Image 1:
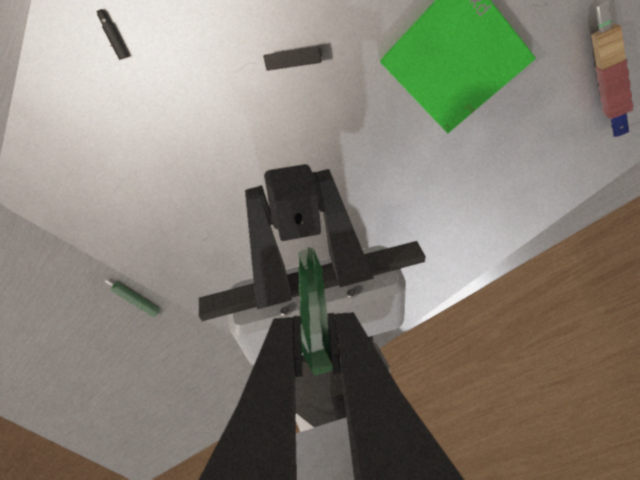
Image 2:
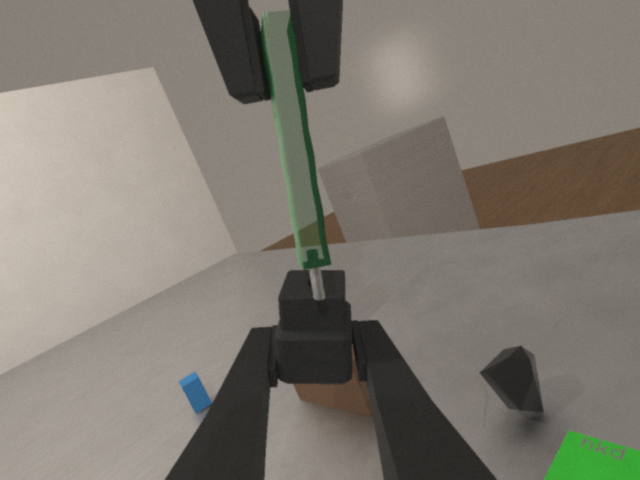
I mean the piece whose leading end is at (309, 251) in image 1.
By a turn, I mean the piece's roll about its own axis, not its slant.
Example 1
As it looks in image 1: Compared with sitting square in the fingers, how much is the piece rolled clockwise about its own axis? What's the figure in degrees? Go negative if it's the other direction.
-17
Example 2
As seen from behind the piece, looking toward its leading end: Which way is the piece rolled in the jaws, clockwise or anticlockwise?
Anticlockwise
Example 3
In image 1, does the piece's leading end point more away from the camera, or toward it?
Away
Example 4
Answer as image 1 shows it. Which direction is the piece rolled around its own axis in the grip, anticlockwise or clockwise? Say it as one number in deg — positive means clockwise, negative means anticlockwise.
-17
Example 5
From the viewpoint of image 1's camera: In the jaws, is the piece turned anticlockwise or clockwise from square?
Anticlockwise
